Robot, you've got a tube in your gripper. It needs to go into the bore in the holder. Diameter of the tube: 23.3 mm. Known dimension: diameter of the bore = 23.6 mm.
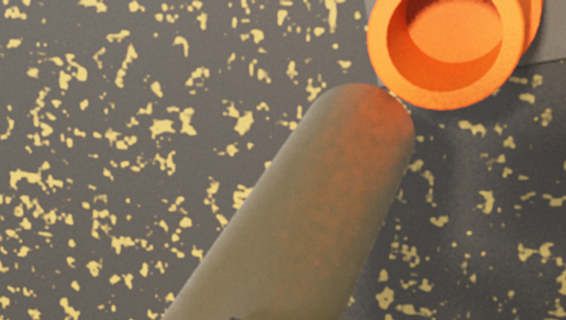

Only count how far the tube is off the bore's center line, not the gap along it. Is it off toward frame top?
No

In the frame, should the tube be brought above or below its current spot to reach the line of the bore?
Above

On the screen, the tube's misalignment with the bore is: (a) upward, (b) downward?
(b) downward

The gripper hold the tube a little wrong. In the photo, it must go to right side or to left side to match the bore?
Right side

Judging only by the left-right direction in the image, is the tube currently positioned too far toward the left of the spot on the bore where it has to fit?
Yes

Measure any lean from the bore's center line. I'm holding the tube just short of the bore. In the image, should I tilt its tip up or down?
Down
